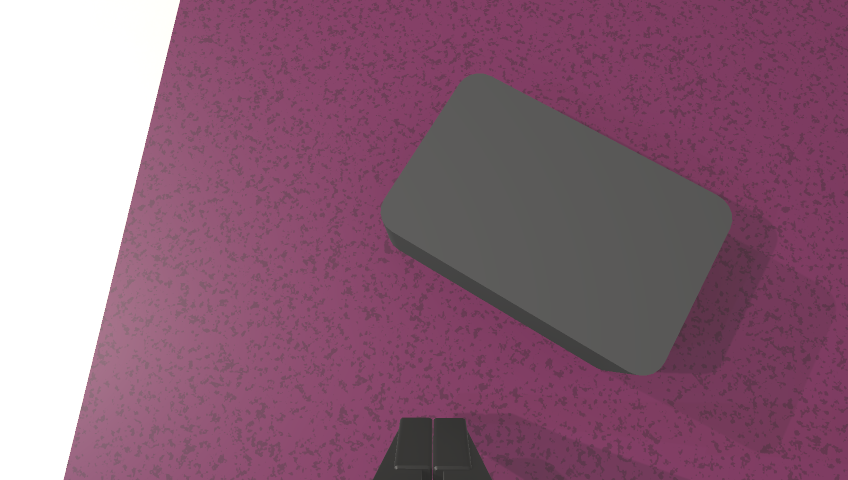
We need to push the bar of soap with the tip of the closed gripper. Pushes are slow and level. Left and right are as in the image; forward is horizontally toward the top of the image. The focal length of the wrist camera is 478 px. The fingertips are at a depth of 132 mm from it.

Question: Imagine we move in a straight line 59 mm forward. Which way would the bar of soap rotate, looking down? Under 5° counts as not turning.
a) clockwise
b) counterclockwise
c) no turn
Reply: a

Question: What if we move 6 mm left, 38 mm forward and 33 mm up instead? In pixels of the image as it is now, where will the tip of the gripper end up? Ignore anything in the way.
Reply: (406, 274)
